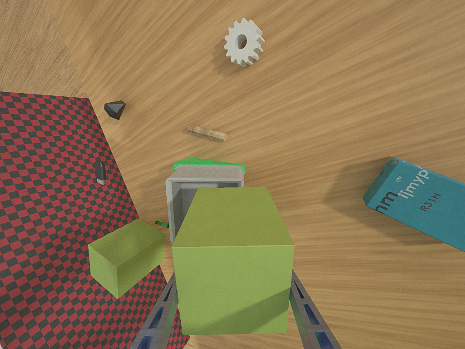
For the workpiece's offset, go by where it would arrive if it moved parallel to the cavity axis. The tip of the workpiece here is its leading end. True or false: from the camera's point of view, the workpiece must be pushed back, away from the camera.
True

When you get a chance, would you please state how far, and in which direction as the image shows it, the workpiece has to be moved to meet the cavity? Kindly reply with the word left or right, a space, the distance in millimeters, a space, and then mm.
left 24.1 mm

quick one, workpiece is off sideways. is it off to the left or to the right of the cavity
to the right

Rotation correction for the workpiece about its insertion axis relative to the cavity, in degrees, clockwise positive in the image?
+2

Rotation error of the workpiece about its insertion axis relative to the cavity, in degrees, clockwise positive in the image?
-2
